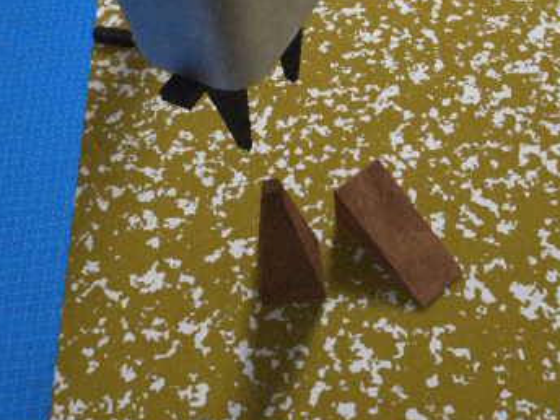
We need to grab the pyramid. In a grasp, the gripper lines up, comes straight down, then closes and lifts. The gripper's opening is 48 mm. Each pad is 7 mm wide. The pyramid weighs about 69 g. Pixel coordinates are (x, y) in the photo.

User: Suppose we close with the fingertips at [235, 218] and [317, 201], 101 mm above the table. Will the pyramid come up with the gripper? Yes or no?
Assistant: Yes
